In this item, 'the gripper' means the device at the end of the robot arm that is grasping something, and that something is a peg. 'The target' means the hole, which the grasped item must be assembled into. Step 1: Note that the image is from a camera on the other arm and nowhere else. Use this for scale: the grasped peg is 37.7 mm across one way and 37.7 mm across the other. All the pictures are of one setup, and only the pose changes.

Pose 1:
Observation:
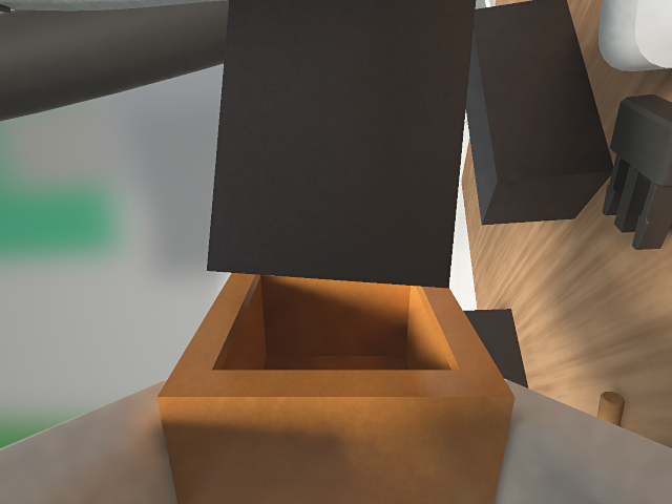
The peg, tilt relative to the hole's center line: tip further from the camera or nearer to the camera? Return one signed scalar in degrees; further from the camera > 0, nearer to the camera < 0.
-20
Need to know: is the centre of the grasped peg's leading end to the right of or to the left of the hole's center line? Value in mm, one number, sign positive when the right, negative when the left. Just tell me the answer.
-3.7

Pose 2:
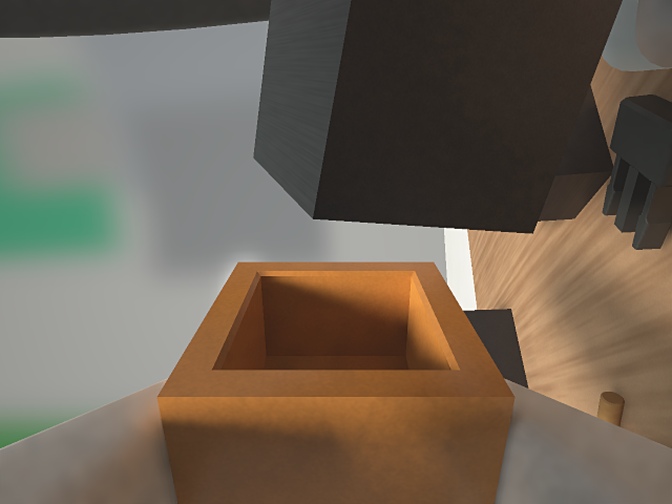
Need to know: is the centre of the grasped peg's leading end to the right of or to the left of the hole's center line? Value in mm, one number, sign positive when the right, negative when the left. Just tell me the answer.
7.6

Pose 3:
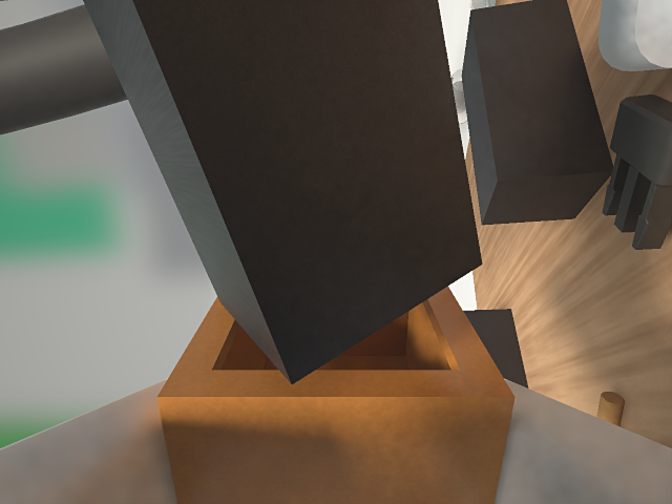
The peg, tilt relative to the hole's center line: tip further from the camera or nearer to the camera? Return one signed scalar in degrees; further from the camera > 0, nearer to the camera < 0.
1
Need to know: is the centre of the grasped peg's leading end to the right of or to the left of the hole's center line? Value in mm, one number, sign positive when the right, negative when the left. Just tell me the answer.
0.2

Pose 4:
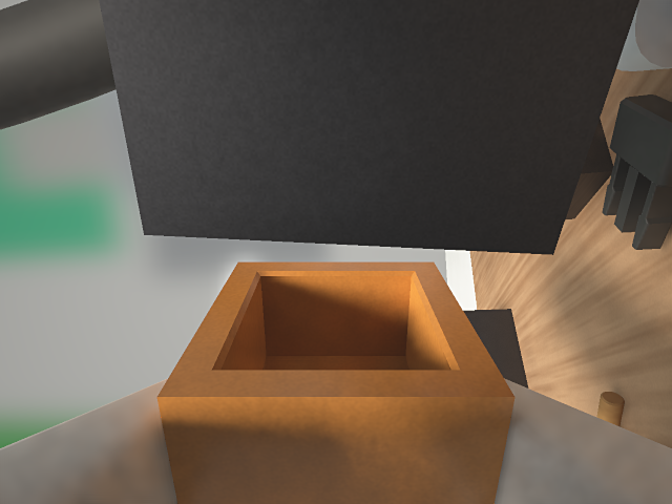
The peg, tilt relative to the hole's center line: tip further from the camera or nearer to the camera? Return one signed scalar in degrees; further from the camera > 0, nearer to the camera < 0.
7
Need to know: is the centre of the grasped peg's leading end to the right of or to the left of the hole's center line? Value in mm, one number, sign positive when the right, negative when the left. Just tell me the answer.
1.8

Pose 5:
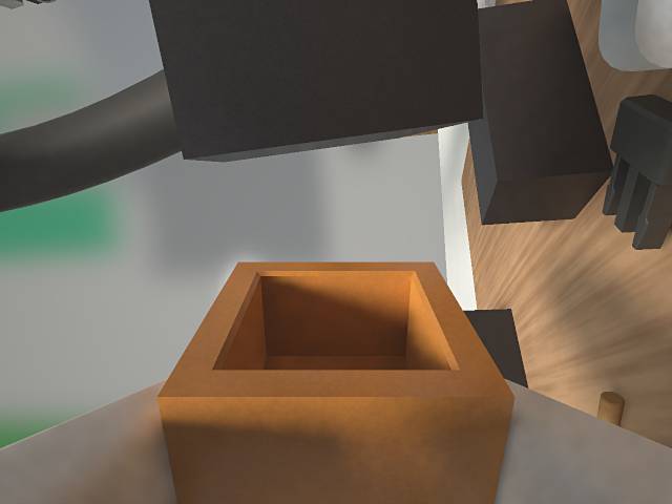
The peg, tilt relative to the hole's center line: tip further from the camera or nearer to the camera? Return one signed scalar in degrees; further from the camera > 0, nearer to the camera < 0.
-8
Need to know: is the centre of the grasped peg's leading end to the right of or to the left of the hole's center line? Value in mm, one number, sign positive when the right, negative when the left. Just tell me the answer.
-2.3

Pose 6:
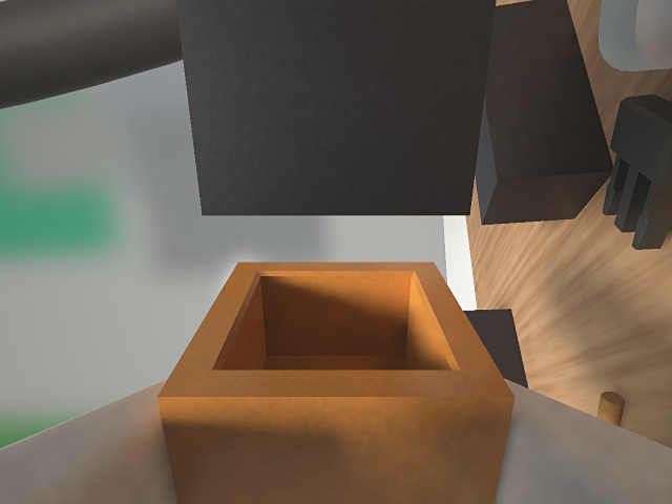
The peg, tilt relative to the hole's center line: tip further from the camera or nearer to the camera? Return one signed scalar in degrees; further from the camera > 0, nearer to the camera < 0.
0
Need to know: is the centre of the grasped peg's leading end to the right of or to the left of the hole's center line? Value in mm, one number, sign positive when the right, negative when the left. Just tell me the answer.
0.0

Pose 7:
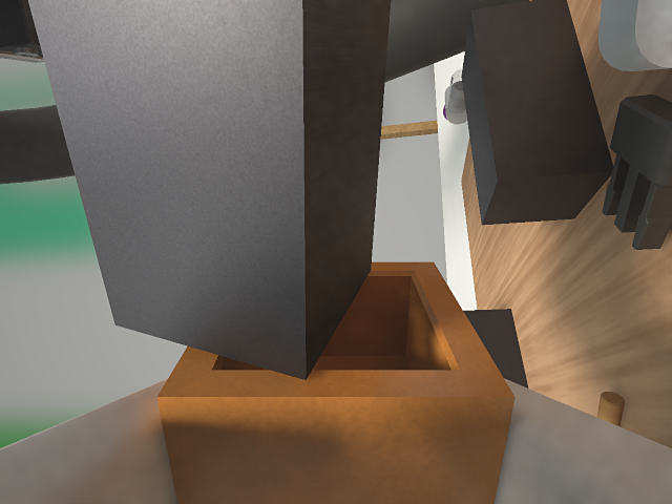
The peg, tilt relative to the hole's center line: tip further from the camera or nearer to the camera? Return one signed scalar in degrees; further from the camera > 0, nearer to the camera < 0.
6
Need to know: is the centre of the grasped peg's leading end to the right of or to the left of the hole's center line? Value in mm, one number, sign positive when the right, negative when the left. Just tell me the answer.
-15.7

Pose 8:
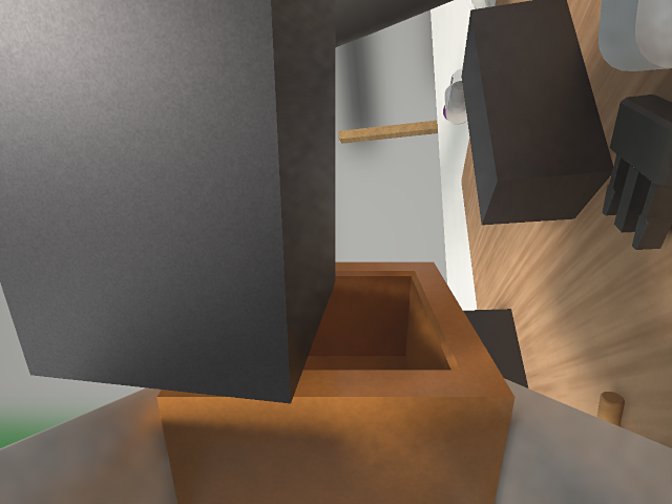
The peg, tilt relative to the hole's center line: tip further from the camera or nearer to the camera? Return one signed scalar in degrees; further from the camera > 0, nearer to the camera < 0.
0
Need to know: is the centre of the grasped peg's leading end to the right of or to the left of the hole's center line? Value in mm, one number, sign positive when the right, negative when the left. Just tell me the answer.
-23.0
